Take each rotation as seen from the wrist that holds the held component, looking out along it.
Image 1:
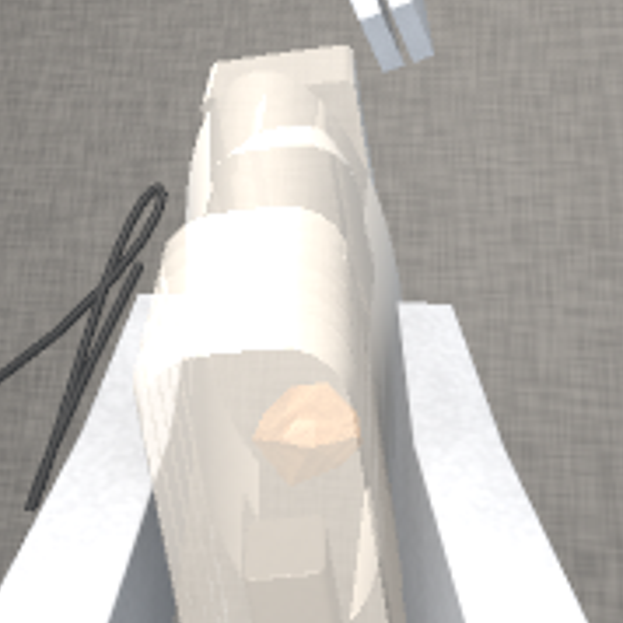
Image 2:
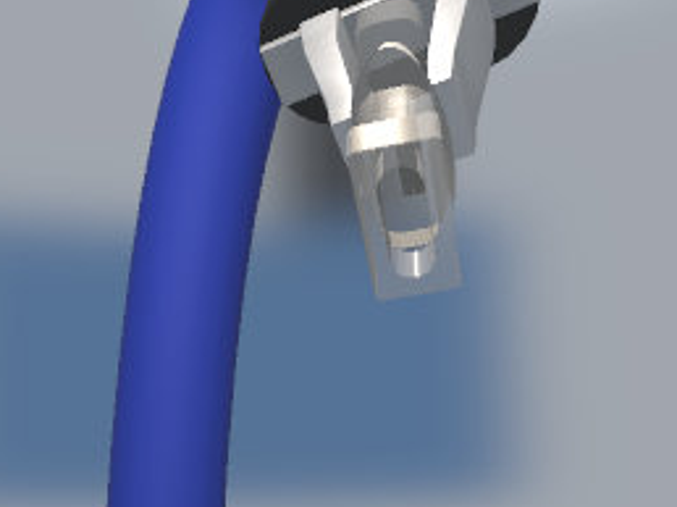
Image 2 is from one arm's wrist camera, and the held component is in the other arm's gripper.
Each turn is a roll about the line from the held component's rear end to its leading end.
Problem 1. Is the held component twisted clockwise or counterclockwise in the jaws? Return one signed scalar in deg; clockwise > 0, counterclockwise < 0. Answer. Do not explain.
-10

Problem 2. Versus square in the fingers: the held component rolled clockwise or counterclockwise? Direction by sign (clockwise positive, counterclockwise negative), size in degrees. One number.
-10
